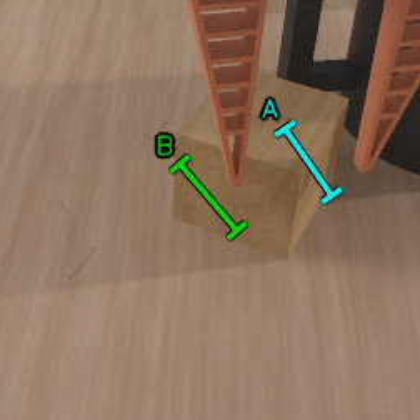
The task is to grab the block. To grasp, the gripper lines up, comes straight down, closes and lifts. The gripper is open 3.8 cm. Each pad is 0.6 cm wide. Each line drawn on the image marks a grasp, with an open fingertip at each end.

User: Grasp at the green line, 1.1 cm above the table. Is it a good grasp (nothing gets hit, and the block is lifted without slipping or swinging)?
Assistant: No.
